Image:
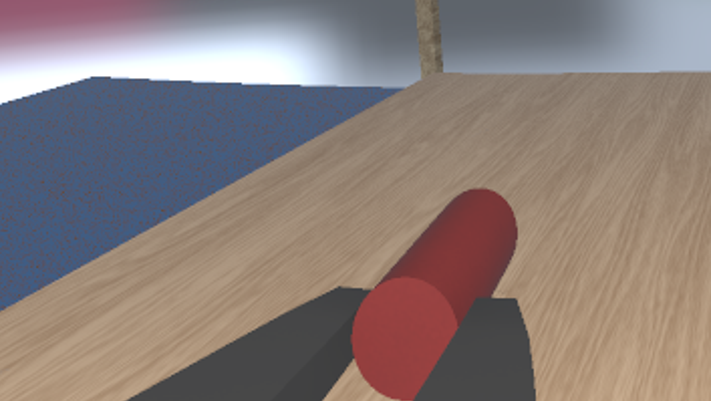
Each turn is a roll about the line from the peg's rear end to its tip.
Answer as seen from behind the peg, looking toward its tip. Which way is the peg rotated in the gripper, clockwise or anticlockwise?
Clockwise
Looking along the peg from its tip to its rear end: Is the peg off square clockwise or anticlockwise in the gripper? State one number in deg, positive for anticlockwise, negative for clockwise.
21
